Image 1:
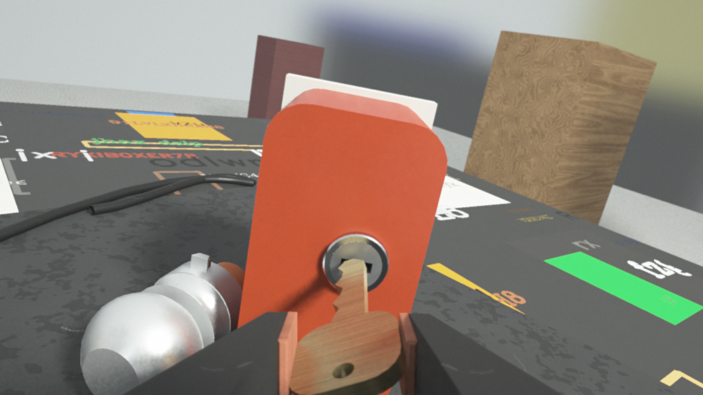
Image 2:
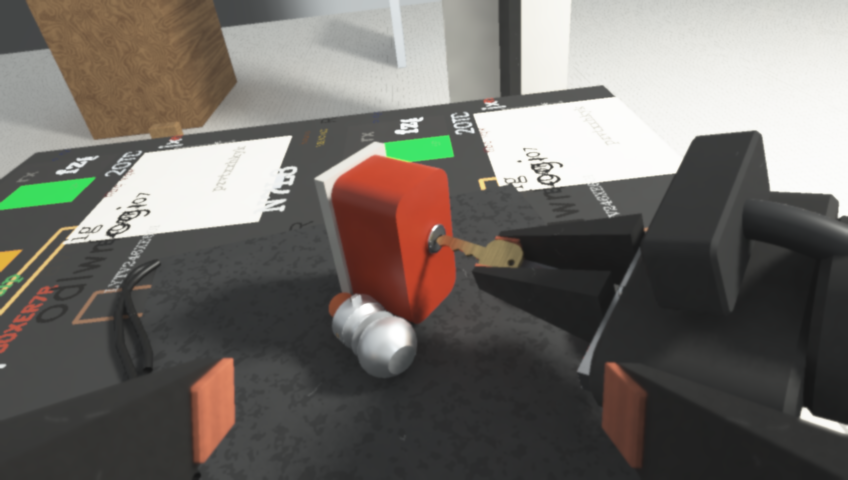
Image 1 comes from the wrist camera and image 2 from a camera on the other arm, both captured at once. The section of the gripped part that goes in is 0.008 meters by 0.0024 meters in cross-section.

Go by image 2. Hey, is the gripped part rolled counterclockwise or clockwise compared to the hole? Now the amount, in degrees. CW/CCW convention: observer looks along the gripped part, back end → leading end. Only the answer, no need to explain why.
Counterclockwise, 29.6 degrees

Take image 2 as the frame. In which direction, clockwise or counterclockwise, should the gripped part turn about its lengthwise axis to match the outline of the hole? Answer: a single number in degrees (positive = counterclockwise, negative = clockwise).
-29.6

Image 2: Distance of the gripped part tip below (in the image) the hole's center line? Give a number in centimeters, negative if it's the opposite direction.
0.03

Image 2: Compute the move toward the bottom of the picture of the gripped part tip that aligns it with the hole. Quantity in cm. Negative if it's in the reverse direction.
-0.03

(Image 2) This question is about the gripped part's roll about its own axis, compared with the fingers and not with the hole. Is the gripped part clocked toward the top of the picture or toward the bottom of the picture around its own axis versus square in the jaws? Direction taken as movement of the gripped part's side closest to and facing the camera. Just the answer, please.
Down

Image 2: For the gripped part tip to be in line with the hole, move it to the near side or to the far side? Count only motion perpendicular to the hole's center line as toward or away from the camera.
Far side

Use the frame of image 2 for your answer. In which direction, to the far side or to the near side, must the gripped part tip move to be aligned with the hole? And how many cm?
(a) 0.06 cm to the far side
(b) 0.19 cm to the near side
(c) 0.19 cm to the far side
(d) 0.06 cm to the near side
c

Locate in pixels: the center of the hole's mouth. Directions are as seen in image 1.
(356, 265)

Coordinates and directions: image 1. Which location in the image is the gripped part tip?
(350, 264)

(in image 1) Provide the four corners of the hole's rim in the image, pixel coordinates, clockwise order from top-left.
(341, 258), (372, 263), (370, 273), (339, 268)

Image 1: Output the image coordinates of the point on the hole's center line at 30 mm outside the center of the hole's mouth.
(356, 327)

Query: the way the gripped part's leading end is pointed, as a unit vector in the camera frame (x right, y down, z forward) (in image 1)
[0.01, -0.29, 0.96]

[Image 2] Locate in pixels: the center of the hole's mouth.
(437, 239)

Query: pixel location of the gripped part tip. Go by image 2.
(438, 240)

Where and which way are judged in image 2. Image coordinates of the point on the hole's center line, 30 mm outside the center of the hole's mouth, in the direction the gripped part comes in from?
(483, 253)

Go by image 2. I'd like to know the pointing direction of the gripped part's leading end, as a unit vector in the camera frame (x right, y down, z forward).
[-0.80, -0.26, 0.54]

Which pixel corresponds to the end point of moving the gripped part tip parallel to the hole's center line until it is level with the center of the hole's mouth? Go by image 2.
(435, 239)

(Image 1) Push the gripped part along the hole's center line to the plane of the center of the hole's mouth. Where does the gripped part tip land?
(350, 261)
